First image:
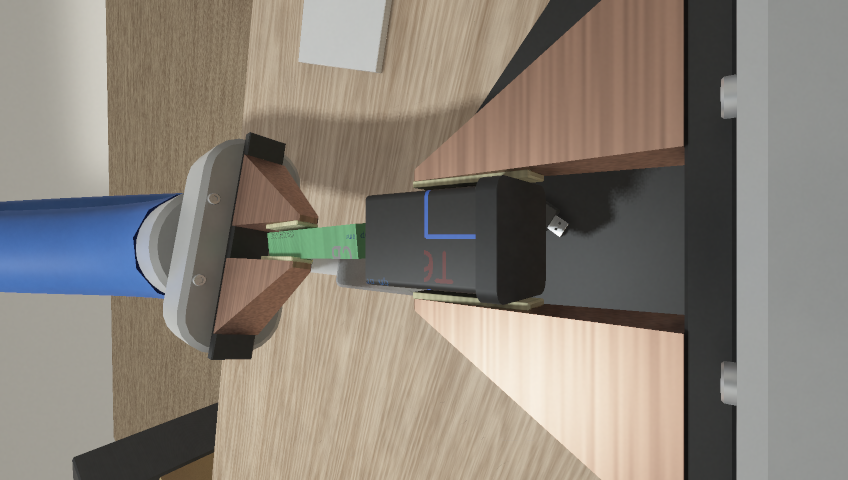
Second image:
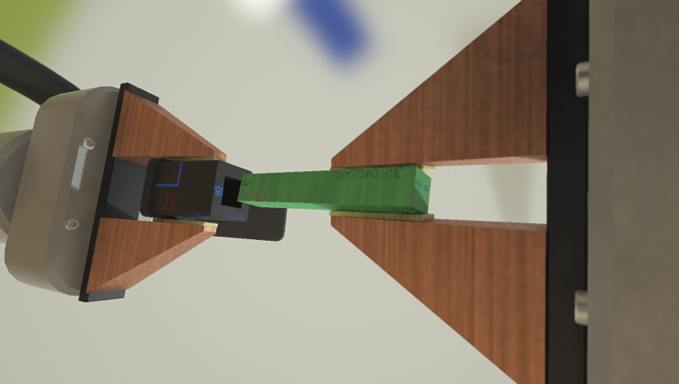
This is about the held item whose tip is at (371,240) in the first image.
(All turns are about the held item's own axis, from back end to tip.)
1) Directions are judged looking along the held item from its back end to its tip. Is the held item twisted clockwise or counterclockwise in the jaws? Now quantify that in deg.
Clockwise, 14°

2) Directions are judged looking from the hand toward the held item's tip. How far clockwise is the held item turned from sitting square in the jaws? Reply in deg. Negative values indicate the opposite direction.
+14

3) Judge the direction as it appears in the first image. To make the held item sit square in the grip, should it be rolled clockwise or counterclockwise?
Clockwise

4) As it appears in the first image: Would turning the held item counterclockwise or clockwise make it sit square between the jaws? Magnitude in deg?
Clockwise, 14°
